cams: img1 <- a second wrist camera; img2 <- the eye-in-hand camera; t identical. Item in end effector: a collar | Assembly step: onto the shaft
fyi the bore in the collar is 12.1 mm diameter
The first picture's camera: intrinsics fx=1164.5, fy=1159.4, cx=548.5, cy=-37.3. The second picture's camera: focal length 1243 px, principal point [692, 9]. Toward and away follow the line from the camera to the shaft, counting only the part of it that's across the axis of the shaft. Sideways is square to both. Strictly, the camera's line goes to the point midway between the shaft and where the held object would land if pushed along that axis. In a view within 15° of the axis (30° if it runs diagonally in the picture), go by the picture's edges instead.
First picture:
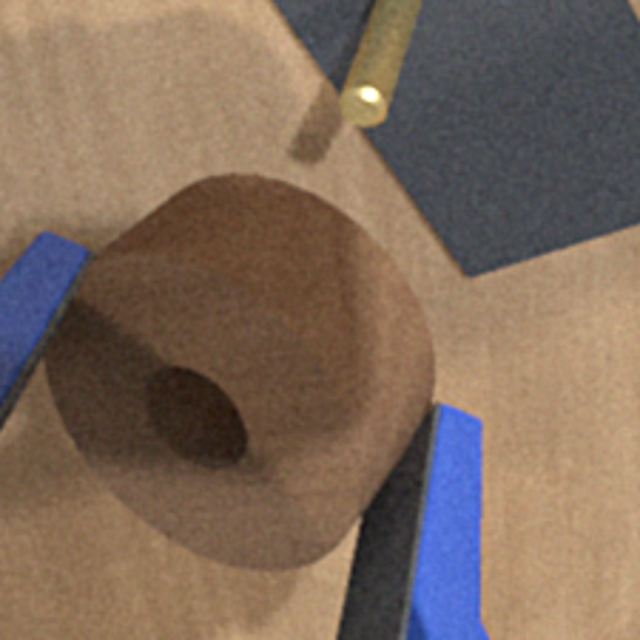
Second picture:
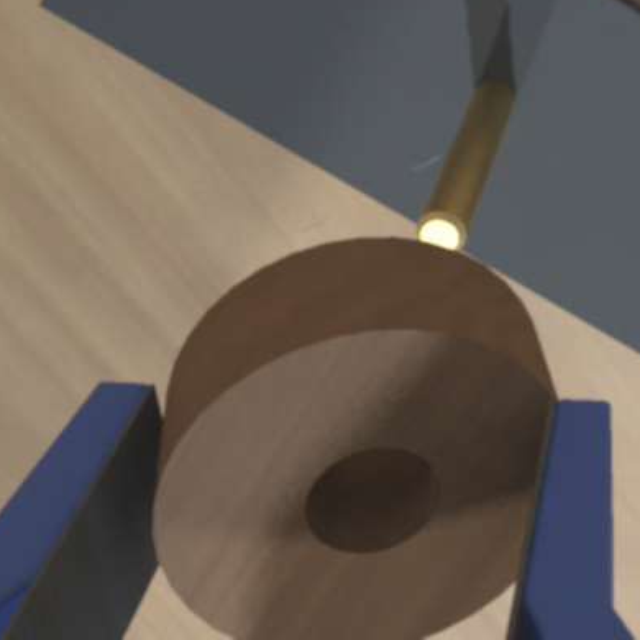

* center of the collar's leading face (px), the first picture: [284, 323]
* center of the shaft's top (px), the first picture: [361, 111]
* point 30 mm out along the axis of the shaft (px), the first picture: [305, 276]
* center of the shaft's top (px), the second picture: [439, 236]
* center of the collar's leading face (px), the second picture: [362, 392]
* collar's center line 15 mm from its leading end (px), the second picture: [373, 496]
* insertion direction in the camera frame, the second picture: [0.04, -0.39, 0.92]
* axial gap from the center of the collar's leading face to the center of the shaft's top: 34.0 mm
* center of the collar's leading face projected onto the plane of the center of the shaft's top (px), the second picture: [436, 212]
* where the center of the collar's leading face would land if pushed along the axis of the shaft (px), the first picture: [351, 129]
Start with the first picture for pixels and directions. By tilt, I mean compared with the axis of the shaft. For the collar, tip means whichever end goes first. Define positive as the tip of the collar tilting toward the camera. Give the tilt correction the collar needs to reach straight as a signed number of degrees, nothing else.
2.9
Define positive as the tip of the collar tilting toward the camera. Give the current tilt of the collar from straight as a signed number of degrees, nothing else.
-2.9
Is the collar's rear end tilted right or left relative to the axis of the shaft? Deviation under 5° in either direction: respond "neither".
left
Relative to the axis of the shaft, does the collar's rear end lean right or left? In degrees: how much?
left, 19.5°
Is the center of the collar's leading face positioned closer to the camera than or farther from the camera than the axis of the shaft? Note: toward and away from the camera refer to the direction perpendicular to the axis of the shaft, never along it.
farther
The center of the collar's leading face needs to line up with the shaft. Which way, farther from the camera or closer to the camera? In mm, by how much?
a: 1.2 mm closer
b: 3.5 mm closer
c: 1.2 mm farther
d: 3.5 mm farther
b
